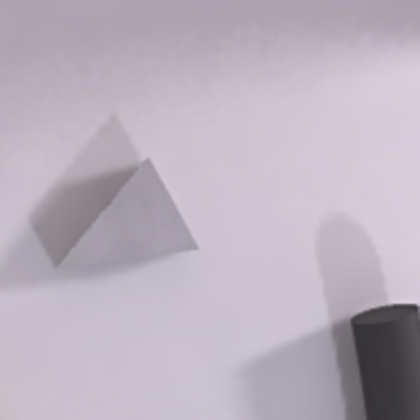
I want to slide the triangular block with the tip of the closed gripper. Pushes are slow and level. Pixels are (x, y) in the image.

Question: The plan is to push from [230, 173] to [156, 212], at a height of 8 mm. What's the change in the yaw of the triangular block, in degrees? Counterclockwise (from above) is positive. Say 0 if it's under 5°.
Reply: 0

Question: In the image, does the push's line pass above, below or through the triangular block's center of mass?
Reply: Through it

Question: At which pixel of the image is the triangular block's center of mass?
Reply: [132, 225]

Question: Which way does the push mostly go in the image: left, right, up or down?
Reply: left
